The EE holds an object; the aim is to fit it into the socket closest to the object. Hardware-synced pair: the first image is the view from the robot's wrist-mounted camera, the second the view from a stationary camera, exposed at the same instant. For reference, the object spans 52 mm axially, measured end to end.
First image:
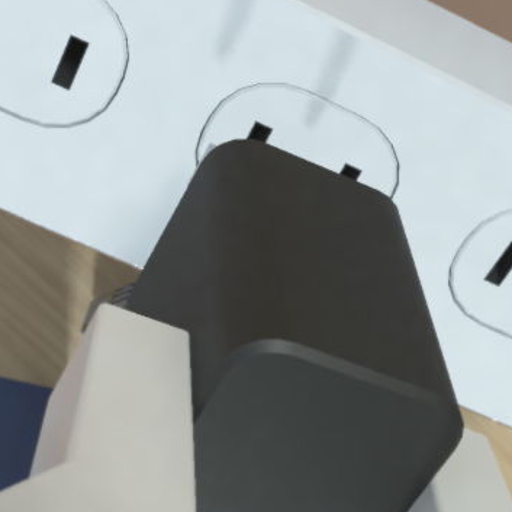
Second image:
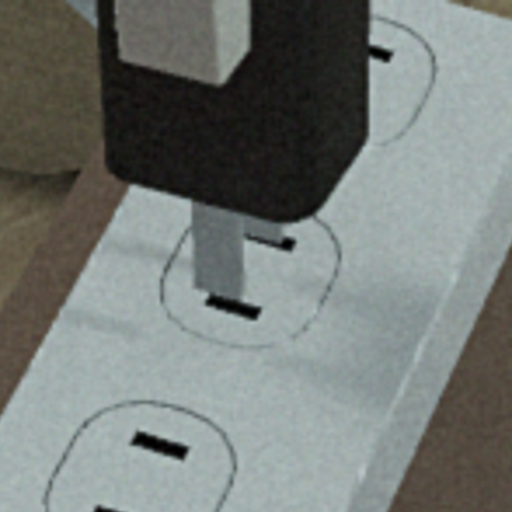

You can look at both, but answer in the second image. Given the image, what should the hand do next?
Tilt the object's rear end 10° nearer to the camera, pivoting on its tip. Twist it 2° anticlockwise, as seen from its rear end. Move the object 1.4 mm to the right and 5.4 mm further from the camera. Then slide it straight in.

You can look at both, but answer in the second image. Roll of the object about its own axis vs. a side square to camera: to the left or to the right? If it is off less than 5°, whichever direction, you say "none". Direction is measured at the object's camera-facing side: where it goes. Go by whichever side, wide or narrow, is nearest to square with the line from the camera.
left
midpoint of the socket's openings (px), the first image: [297, 167]
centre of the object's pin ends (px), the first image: [250, 183]
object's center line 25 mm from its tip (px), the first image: [266, 304]
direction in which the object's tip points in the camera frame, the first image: [-0.11, -0.57, 0.81]
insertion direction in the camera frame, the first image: [0.05, -0.58, 0.81]
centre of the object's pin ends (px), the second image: [239, 264]
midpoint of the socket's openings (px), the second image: [250, 272]
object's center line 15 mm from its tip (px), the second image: [237, 167]
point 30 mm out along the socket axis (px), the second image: [251, 104]
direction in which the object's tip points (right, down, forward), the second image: [-0.05, 0.67, 0.74]
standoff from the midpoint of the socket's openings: 7.2 mm
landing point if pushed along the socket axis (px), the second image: [239, 303]
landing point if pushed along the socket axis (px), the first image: [256, 153]

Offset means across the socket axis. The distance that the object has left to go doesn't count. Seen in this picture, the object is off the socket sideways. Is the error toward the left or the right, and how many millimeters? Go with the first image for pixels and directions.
Toward the left, 5.4 mm

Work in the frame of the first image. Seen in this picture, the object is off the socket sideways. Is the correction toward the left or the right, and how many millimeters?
Toward the right, 5.4 mm
